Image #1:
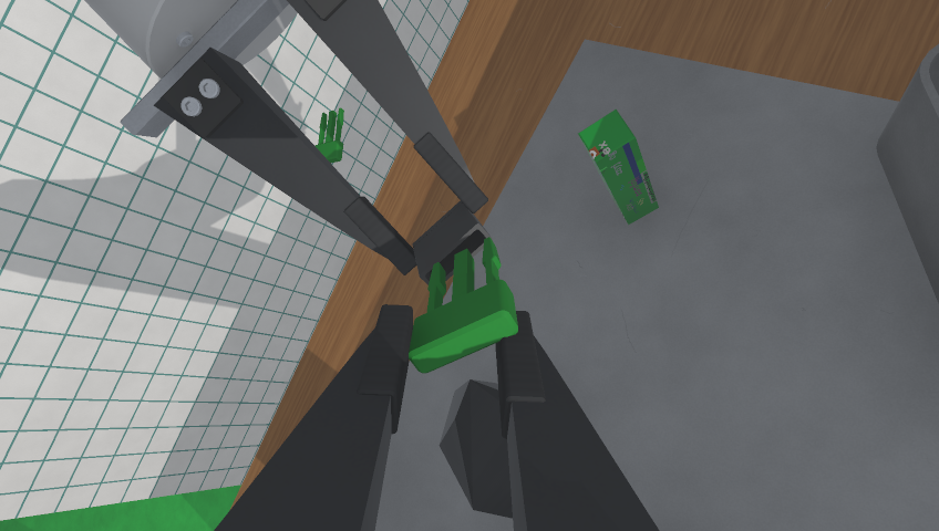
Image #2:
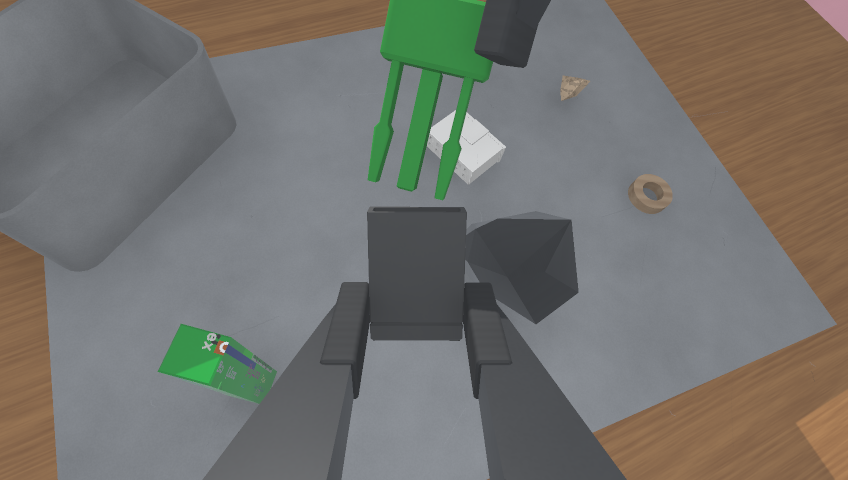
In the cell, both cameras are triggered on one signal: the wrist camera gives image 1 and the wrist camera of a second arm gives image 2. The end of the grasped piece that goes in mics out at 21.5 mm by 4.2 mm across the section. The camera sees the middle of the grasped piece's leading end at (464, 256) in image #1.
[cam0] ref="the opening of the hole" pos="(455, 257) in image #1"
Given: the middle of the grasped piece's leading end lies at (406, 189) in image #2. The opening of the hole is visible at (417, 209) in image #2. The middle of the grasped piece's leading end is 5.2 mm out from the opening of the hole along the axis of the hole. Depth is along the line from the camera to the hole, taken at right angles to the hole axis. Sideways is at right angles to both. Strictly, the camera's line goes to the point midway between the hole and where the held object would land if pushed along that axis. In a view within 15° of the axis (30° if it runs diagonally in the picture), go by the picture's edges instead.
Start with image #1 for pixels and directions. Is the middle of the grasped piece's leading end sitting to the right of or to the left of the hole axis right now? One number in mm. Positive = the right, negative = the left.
+2.5

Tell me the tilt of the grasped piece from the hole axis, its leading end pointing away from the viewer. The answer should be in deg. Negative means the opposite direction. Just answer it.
-4

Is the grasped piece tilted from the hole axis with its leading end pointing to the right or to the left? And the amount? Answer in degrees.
right, 12 degrees

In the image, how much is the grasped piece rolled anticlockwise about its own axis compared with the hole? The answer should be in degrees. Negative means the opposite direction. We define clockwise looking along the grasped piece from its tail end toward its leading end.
-11

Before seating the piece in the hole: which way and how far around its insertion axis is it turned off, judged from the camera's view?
clockwise 11°

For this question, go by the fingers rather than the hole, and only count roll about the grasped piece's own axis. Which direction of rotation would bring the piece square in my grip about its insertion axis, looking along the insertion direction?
Clockwise

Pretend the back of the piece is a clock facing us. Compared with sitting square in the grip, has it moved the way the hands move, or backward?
It has moved backward, 32°.

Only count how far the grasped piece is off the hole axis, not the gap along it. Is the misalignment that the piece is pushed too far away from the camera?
No

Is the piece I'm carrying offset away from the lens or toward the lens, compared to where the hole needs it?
It's offset toward the lens.

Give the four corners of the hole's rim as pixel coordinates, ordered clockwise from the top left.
(424, 276), (477, 228), (487, 239), (434, 286)

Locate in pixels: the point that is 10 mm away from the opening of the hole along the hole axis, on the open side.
(460, 268)

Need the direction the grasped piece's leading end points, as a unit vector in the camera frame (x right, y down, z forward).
[0.00, -0.48, 0.88]

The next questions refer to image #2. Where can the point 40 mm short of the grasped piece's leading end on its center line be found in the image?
(445, 16)

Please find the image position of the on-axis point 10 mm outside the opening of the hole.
(417, 169)

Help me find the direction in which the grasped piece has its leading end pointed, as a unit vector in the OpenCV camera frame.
[-0.23, 0.93, 0.27]

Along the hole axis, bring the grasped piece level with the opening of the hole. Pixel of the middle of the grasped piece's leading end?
(406, 209)

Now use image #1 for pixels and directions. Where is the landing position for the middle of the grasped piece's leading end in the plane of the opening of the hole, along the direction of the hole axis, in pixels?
(461, 251)

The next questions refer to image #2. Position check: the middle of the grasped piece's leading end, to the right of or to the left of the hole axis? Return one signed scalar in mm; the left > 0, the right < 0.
+2.7

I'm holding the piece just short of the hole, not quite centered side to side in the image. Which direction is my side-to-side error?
Leftward.
